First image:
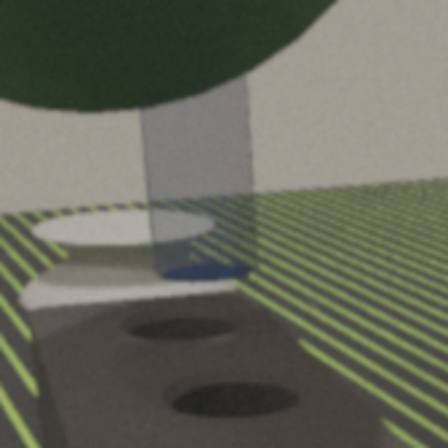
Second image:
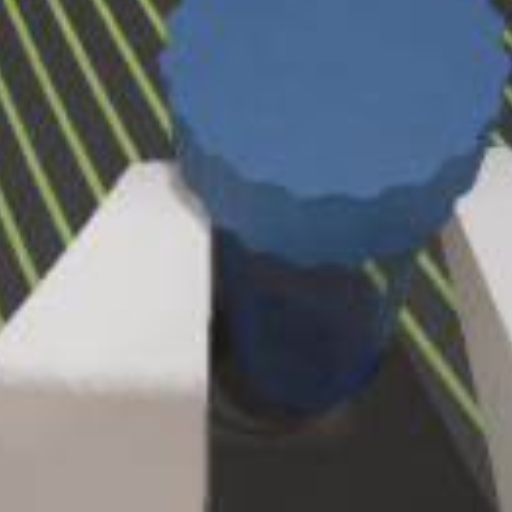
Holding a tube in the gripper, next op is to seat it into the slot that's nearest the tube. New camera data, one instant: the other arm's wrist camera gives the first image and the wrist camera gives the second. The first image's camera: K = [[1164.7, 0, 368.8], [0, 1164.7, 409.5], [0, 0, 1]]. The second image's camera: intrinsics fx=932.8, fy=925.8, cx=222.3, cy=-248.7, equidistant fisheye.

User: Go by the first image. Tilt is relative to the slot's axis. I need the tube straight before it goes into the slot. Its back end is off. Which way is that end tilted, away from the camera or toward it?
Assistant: Away from the camera.
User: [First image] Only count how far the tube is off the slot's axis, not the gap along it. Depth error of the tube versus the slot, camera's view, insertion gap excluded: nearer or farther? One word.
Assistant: nearer
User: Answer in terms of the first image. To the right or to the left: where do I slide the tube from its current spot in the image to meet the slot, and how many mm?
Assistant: To the left, 4.9 mm
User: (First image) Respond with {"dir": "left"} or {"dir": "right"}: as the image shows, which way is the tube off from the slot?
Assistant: {"dir": "right"}
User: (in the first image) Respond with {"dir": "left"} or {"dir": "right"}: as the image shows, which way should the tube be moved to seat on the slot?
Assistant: {"dir": "left"}
